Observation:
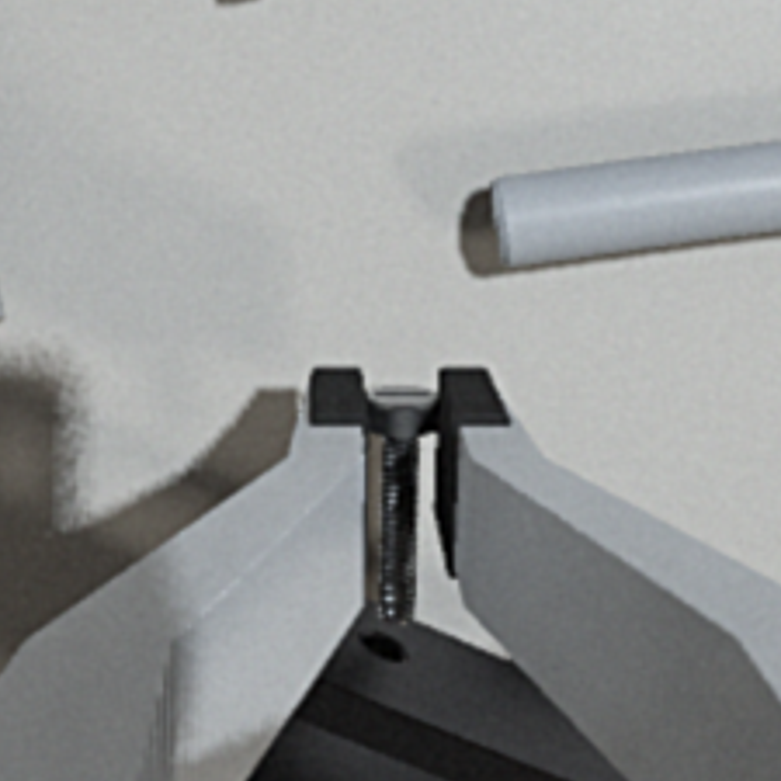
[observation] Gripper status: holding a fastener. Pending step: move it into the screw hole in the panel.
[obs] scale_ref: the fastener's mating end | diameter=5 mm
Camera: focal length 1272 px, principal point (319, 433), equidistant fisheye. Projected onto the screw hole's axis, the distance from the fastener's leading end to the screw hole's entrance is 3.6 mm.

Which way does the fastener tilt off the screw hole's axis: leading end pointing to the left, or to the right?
Right
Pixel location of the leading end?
(396, 615)
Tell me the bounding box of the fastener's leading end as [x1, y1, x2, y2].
[378, 607, 415, 623]
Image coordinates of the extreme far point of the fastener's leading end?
(400, 607)
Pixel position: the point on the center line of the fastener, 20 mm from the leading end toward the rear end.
(400, 472)
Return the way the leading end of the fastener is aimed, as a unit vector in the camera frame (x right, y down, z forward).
[0.00, 0.95, 0.32]
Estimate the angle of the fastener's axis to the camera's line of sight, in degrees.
63
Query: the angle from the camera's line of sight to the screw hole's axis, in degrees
65
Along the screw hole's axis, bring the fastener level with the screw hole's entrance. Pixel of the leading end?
(384, 637)
